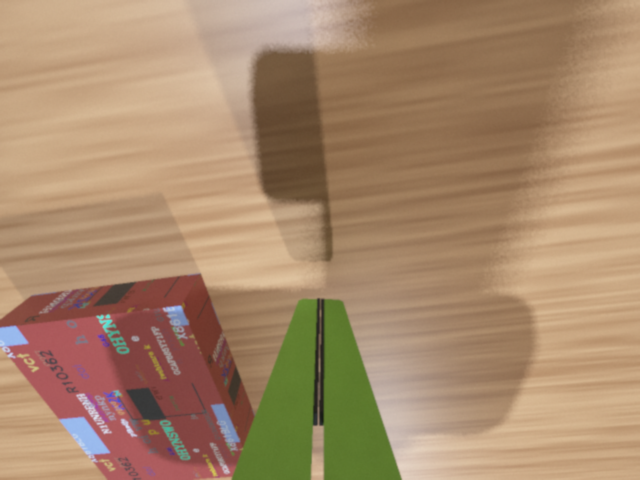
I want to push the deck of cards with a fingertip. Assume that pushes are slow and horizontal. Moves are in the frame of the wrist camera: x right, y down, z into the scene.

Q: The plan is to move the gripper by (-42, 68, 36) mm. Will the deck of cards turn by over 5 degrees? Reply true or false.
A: true

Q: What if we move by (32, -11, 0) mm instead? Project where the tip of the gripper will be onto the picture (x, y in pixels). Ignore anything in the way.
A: (422, 270)

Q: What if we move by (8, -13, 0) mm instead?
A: (345, 262)

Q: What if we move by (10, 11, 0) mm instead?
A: (352, 338)

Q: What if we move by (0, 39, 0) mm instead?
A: (320, 426)
